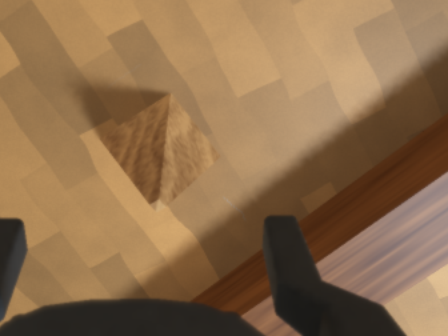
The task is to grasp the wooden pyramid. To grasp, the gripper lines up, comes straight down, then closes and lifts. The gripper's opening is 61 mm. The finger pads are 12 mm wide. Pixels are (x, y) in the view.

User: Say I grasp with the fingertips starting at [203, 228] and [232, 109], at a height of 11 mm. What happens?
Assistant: A finger catches its edge, and pushes it aside.
